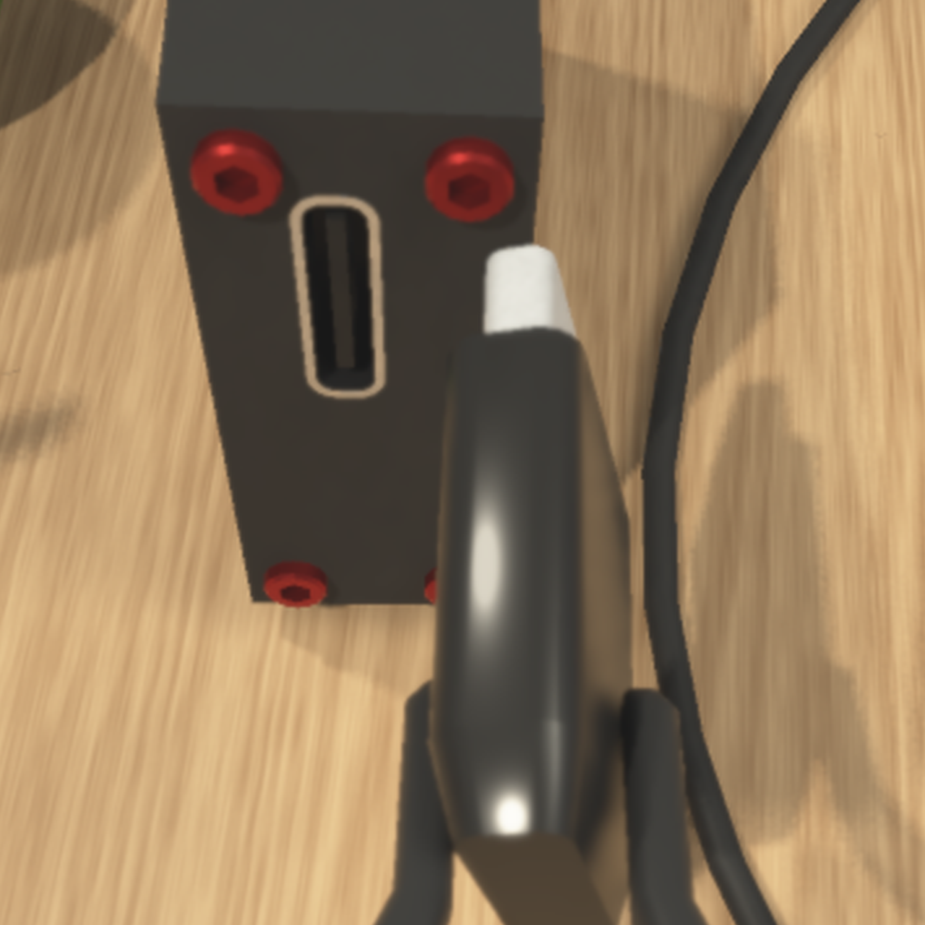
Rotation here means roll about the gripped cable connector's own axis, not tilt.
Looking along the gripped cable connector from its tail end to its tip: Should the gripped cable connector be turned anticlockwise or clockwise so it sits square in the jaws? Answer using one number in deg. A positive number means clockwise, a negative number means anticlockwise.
15
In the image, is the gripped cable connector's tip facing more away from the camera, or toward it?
away
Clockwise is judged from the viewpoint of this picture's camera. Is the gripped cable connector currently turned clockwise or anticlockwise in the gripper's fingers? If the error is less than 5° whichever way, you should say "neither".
anticlockwise
